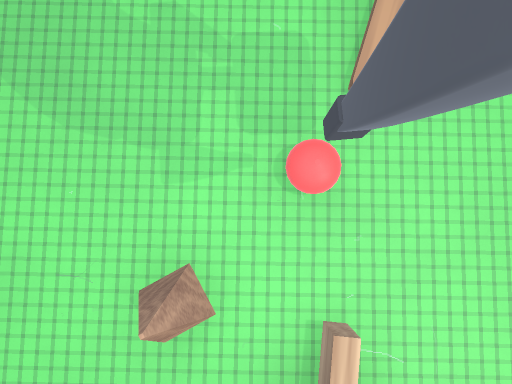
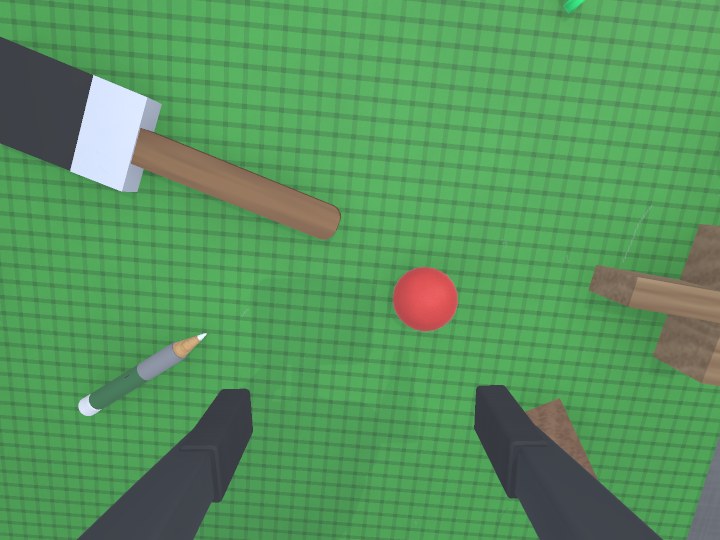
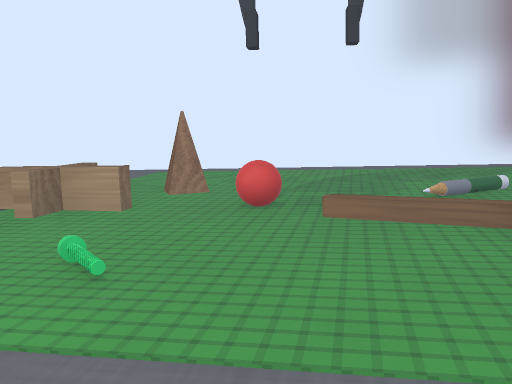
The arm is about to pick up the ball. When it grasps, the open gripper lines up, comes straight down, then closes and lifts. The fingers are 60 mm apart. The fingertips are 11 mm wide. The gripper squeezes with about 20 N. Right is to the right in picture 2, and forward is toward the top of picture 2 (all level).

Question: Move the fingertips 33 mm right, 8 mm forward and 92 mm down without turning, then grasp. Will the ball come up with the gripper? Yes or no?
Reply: Yes

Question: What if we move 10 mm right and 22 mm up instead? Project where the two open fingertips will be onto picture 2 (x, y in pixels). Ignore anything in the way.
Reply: (268, 469) and (552, 466)

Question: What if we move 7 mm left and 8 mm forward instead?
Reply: (225, 385) and (451, 381)

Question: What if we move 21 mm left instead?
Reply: (173, 410) and (395, 406)

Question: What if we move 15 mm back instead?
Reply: (255, 459) and (471, 456)
